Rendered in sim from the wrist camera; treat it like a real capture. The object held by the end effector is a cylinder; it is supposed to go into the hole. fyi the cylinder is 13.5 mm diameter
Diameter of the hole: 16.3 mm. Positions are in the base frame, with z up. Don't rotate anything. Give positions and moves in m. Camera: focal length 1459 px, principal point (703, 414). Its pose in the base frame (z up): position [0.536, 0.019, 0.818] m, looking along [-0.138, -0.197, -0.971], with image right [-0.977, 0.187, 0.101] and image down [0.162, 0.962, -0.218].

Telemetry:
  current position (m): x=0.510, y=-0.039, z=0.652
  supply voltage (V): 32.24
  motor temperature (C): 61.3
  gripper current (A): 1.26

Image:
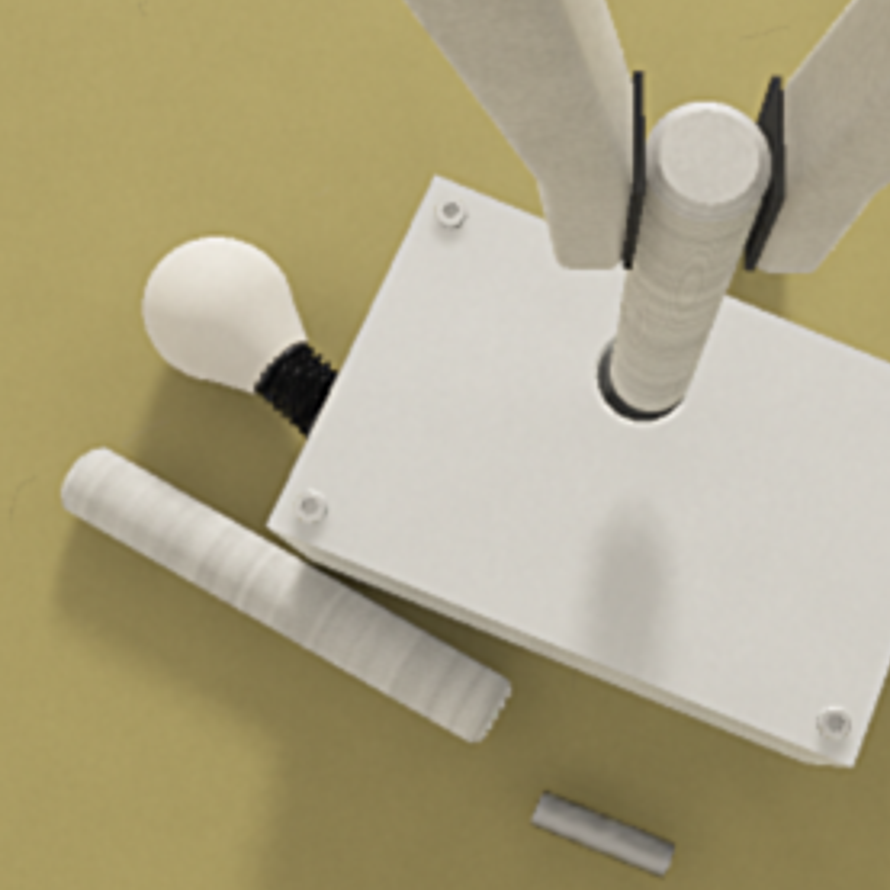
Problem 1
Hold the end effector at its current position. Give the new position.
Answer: x=0.510, y=-0.039, z=0.652
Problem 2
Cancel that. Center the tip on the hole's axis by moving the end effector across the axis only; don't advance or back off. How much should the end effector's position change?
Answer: x=0.000, y=-0.003, z=0.000
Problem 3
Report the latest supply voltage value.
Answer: 32.24 V
